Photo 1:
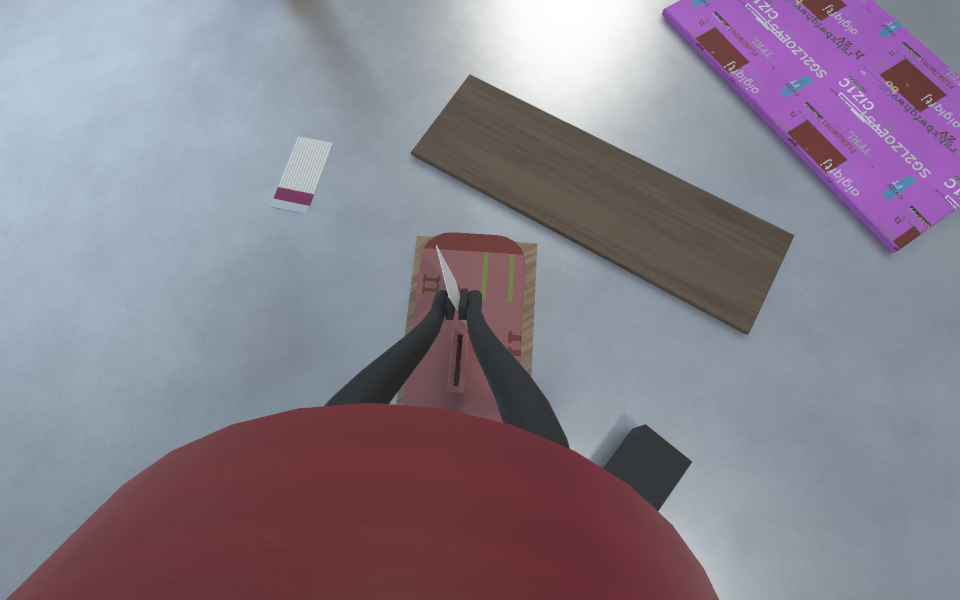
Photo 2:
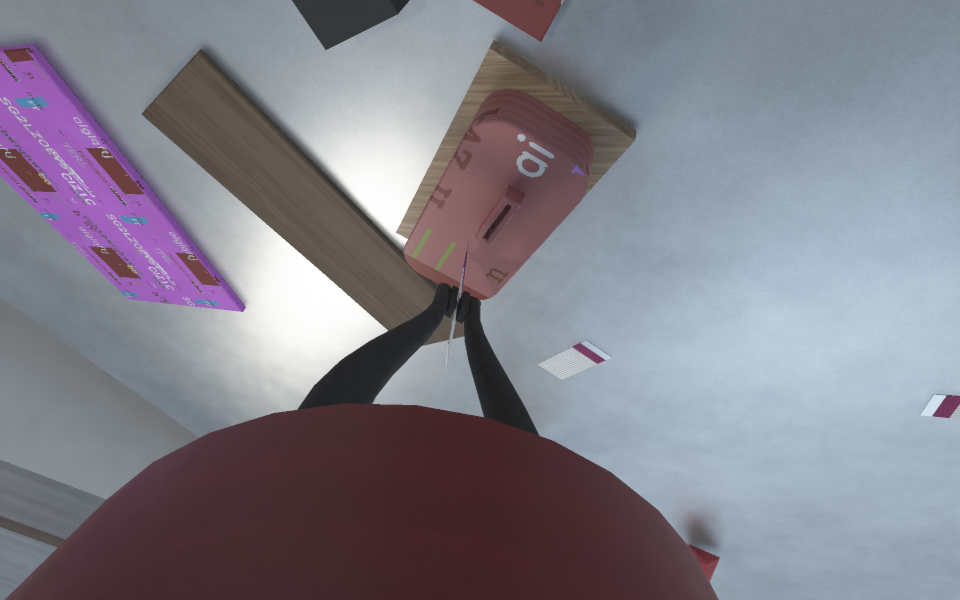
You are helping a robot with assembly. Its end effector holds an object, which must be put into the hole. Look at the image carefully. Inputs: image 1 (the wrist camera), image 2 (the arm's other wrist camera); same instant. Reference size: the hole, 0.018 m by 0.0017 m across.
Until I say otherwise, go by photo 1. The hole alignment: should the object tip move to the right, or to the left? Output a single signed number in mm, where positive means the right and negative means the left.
-3.2

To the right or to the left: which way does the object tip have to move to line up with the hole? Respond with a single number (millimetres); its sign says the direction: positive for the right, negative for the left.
-3.2

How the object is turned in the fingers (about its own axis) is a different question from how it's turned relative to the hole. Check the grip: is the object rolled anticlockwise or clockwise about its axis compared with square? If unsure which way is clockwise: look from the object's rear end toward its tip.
Anticlockwise

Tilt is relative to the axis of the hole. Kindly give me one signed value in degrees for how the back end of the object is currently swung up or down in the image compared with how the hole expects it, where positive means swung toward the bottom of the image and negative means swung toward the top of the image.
-2.7°

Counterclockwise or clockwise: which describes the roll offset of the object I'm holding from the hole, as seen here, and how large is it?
Counterclockwise, 18.7°.

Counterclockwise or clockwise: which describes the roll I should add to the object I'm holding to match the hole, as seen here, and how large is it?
Clockwise, 18.7°.

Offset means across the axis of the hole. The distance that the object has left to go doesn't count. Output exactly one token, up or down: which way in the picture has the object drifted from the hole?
up

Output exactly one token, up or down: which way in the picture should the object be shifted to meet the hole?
down
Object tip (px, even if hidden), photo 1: [467, 314]
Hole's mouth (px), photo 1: [458, 359]
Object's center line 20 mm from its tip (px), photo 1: [455, 293]
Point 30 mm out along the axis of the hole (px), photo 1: [453, 338]
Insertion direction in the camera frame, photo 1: [0.00, 0.32, 0.95]
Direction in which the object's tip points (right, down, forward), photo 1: [0.15, 0.36, 0.92]
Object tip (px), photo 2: [467, 257]
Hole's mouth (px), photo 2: [496, 223]
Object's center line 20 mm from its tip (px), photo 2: [456, 308]
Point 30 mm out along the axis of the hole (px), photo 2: [469, 293]
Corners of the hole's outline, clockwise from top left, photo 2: [507, 204], [511, 207], [486, 240], [482, 237]
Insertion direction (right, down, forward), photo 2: [0.26, -0.75, 0.61]
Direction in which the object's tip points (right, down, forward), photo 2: [0.14, -0.83, 0.54]
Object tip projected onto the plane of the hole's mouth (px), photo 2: [471, 245]
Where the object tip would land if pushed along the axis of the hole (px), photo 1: [468, 318]

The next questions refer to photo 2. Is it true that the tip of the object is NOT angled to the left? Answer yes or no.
no

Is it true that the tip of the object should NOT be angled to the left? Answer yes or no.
yes
